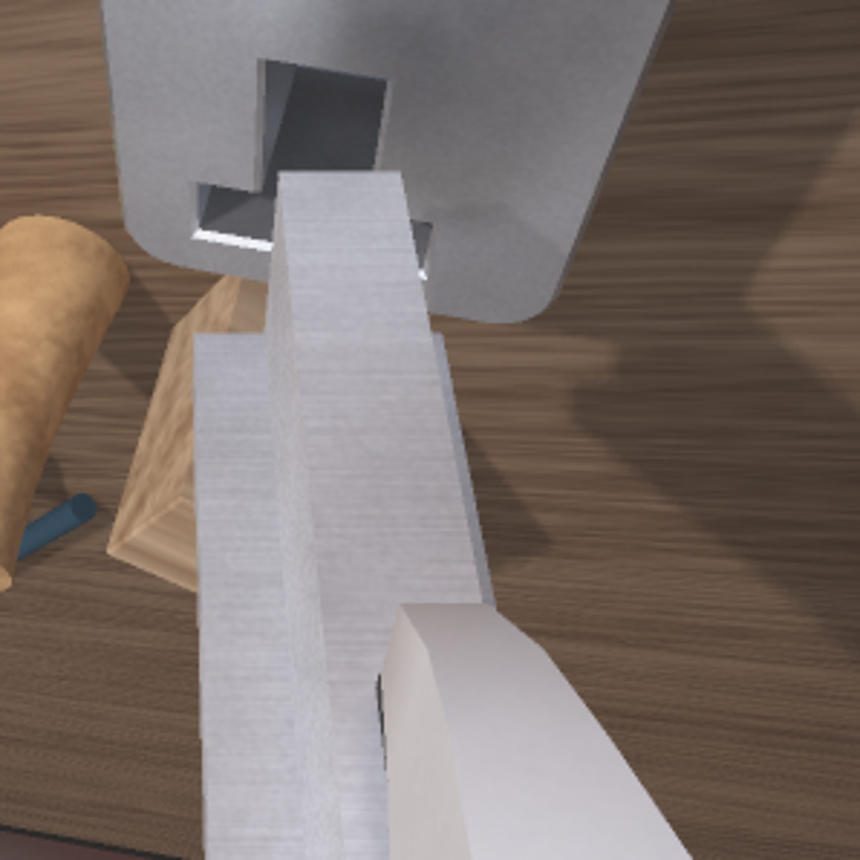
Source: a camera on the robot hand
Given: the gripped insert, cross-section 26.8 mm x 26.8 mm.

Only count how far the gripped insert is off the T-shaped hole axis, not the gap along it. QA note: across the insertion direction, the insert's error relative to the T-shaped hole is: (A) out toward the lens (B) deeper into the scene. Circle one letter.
A
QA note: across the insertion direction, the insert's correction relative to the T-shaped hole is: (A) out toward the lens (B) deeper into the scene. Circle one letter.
B
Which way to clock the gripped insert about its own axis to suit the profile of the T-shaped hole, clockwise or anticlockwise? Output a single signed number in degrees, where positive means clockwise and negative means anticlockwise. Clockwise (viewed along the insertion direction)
-1
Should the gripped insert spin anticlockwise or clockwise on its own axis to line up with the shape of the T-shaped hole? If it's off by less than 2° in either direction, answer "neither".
neither
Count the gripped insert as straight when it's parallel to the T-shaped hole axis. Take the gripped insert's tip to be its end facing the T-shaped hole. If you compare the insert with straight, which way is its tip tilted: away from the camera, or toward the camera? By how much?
Away from the camera, 18 degrees
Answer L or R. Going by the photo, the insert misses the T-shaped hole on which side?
R
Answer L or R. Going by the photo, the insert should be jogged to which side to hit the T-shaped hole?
L
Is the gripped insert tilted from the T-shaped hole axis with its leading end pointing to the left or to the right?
Left
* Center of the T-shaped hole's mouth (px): [315, 172]
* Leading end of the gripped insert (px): [323, 288]
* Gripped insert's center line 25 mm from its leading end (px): [344, 460]
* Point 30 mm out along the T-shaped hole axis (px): [253, 404]
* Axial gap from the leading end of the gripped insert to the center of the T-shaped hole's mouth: 16.2 mm
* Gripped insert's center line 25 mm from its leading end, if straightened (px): [269, 497]
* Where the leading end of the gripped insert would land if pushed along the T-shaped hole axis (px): [355, 164]
